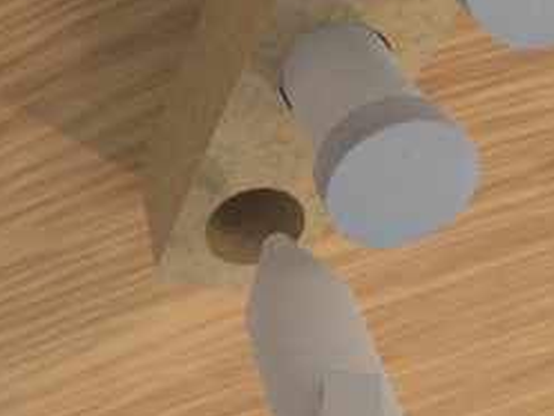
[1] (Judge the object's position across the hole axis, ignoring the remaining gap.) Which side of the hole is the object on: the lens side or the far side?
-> the lens side

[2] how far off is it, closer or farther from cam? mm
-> closer, 3.0 mm

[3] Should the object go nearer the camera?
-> No

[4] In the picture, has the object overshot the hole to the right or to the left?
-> It has overshot to the right.
